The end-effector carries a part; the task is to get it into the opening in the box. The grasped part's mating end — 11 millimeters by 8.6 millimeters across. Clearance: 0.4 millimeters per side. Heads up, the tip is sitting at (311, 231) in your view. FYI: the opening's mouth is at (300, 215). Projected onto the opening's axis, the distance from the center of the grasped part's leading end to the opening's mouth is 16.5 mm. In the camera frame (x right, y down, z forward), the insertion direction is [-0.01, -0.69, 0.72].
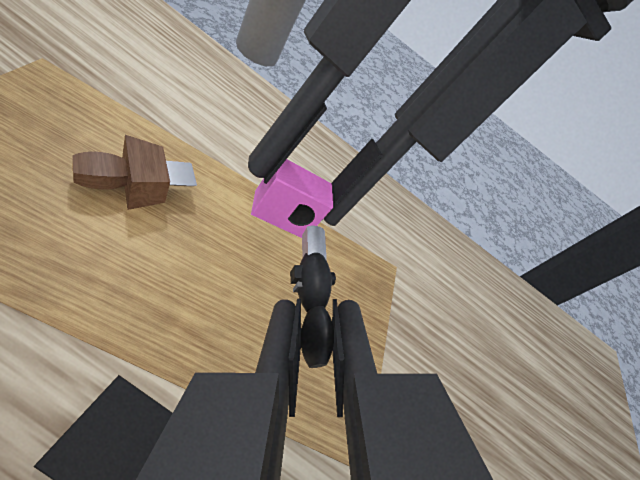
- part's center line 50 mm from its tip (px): (317, 356)
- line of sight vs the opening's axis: 40°
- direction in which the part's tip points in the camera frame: [-0.05, -0.91, 0.41]
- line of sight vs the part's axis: 65°
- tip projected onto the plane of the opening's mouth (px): (311, 206)
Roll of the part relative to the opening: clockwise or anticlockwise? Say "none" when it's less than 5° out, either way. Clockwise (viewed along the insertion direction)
anticlockwise
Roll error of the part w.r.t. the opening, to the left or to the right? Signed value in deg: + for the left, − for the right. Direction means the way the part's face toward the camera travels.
18
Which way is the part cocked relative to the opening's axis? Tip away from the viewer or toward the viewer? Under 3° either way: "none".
toward
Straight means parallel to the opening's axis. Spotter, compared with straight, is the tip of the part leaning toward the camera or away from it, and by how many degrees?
Toward the camera, 22°
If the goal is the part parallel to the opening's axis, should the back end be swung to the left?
yes
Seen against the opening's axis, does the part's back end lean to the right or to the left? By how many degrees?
right, 3°
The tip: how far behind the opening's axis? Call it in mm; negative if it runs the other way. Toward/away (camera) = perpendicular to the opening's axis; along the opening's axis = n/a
-5.3
